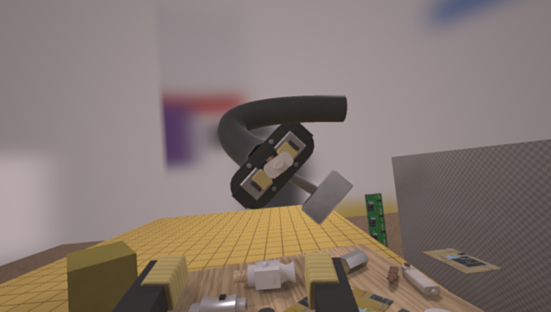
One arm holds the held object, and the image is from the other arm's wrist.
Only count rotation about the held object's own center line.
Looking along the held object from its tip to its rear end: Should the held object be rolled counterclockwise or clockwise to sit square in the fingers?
counterclockwise

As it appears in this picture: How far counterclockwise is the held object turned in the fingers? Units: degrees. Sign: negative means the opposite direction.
-11
